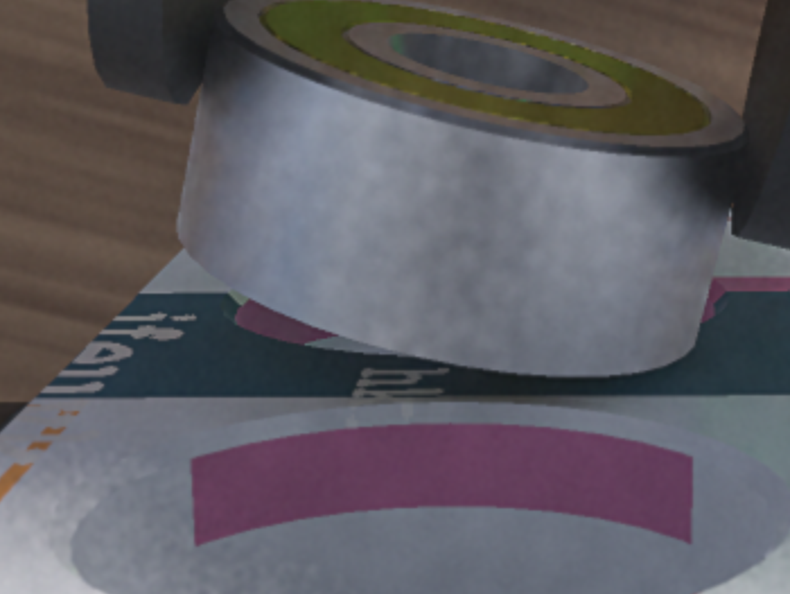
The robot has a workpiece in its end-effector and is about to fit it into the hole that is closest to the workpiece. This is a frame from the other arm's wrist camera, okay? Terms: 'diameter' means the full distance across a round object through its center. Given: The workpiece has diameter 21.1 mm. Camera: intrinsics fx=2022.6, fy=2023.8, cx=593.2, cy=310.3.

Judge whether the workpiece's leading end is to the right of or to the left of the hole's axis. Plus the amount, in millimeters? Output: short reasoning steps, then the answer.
Leading end at (441,271), hole at (476,294)
Gap along the axis ≈ 3.1 mm
Pushed straight in, it lands at (443,347)
Its miss has a component of 34.0 px left
Scale that way ≈ 23.39 px/mm
Offset = 34.0 / 23.39 = 1.5 mm
Answer: 1.5 mm left

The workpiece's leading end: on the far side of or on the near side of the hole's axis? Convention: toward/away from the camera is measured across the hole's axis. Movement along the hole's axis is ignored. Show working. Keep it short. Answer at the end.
Leading end at (441,271), hole at (476,294)
Gap along the axis ≈ 3.1 mm
Pushed straight in, it lands at (443,347)
Its miss has a component of 51.9 px to the near side
Scale that way ≈ 5.31 px/mm
Offset = 51.9 / 5.31 = 9.8 mm
Answer: Near side

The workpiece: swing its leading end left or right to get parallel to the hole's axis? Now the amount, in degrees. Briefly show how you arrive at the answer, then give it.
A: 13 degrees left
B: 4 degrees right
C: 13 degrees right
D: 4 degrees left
Leading end at (441,271)
10 mm back along its center line: (495,30)
If it were straight, that would be at (436,20)
The difference has a component of 58.5 px right
At about 25.8 px/mm, that's 58.5 / 25.8 = 2.3 mm
Its tail end leans asin(2.3 / 10) = 13° that way, so its leading end points left
Answer: C

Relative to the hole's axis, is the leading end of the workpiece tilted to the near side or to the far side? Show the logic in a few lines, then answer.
If it were straight, the workpiece would be seen about 78° from end-on
It's seen about 73° from end-on
Its tail end leans 78 - 73 = 5° to the near side, so its leading end points to the far side
Answer: Far side
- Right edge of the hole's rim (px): (712,290)
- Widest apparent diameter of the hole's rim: 479 px
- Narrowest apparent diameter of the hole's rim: 104 px
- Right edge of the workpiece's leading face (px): (695,323)
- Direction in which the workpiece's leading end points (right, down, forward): [-0.23, 0.93, 0.30]
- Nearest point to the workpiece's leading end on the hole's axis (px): (475,226)
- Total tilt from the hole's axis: 14 degrees
